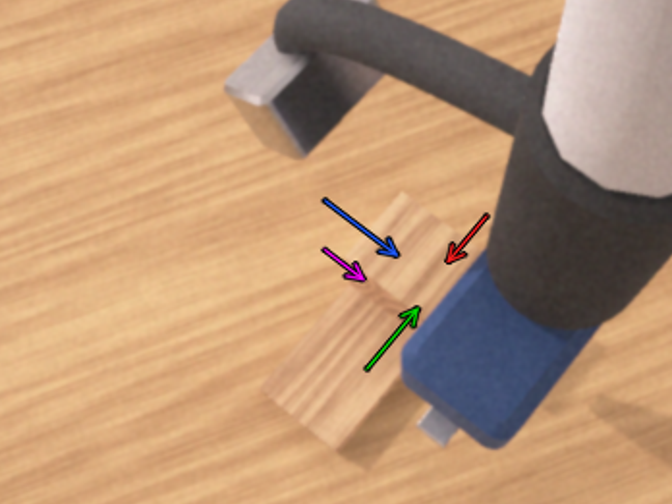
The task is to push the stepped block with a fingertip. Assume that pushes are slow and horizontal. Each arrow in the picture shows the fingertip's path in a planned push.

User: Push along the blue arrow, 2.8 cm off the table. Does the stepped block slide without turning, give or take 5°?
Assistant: No.
